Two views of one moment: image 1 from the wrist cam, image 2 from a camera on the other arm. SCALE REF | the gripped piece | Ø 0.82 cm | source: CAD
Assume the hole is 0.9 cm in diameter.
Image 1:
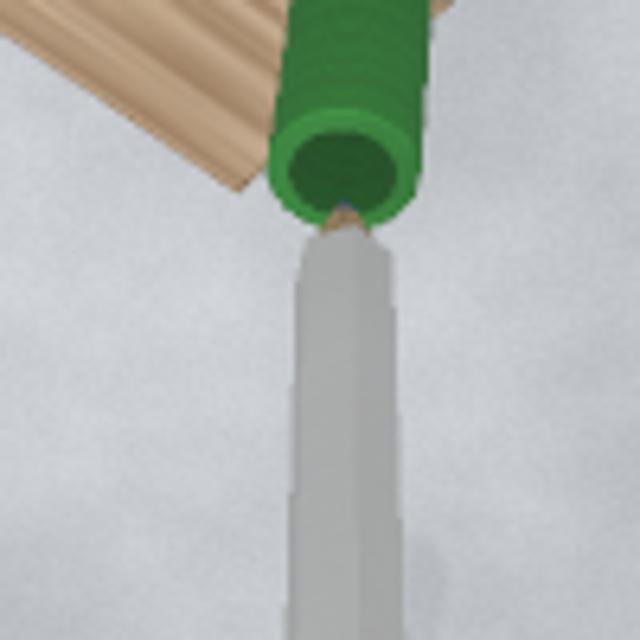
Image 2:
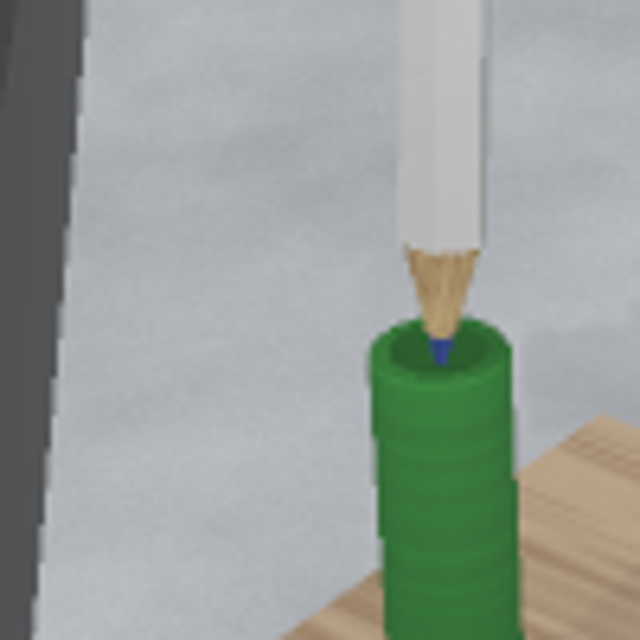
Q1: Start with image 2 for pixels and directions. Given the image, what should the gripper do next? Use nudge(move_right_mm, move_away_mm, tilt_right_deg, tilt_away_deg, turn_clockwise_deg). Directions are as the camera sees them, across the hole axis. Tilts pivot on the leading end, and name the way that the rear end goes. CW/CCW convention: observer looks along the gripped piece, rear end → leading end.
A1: nudge(-0.1, 3.0, -4, -9, 0)
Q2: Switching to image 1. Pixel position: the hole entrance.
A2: (343, 174)
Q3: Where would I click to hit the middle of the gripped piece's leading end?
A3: (344, 204)
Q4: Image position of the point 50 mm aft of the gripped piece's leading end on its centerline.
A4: (344, 528)
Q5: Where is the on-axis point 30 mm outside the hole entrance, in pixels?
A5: (318, 400)
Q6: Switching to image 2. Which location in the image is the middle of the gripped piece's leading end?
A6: (440, 363)
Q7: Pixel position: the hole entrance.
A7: (439, 348)
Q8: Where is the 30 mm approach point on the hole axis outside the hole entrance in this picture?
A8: (422, 41)
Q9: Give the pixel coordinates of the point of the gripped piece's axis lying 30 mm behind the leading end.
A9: (444, 34)
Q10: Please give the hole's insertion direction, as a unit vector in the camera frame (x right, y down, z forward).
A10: [0.04, 0.92, 0.39]
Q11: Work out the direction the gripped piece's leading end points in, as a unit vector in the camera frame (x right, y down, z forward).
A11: [-0.01, 0.97, 0.24]
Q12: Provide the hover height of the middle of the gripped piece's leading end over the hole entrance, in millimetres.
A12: 0.2 mm
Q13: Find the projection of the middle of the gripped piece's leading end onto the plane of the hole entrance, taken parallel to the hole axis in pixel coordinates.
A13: (441, 366)
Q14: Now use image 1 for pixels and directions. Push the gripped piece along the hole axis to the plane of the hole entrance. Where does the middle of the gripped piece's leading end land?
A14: (344, 203)
